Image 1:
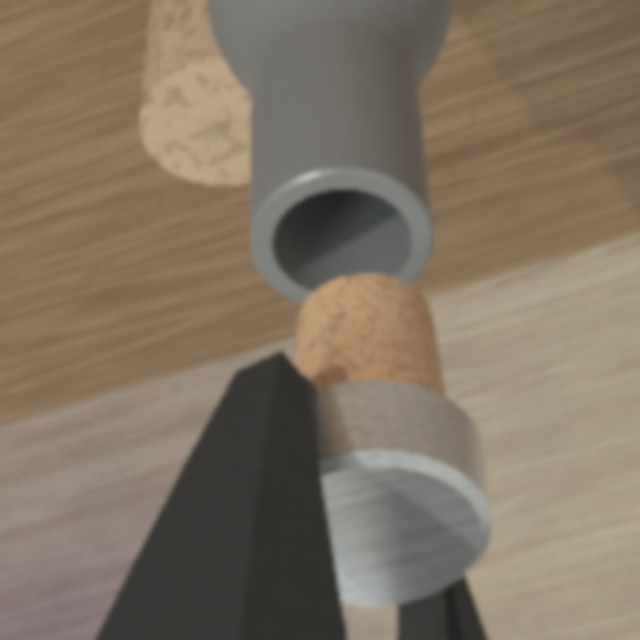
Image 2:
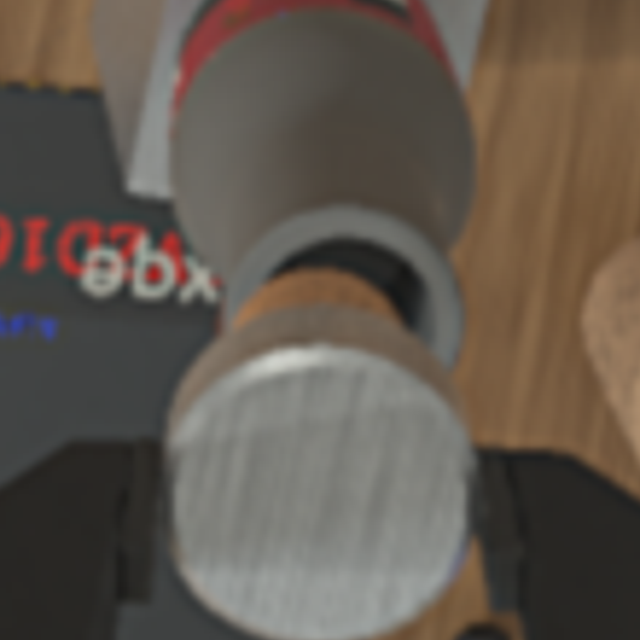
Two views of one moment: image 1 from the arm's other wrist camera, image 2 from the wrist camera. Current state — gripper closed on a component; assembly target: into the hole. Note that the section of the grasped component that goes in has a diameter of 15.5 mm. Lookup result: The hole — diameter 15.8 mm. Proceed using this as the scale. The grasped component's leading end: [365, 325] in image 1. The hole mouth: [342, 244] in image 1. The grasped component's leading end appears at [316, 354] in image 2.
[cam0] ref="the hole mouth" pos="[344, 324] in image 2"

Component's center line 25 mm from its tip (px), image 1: [373, 507]
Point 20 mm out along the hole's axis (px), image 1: [348, 369]
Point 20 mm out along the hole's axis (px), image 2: [356, 410]
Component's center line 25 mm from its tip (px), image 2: [319, 481]
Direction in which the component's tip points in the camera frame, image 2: [0.02, -0.21, 0.98]
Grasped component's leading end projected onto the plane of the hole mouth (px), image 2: [309, 279]
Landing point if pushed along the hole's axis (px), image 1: [358, 211]

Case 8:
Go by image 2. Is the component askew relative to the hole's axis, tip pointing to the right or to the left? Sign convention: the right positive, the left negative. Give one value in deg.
1

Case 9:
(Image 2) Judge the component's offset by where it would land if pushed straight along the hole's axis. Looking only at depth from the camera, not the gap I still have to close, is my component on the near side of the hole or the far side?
It's on the near side.

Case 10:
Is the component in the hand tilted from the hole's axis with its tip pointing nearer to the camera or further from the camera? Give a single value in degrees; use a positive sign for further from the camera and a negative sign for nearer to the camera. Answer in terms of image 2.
0

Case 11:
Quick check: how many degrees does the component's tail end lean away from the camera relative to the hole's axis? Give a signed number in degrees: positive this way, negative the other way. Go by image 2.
0

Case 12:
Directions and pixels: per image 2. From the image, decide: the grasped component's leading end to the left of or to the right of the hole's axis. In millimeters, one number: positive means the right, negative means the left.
-2.6

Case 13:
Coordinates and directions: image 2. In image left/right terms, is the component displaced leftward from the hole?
Yes
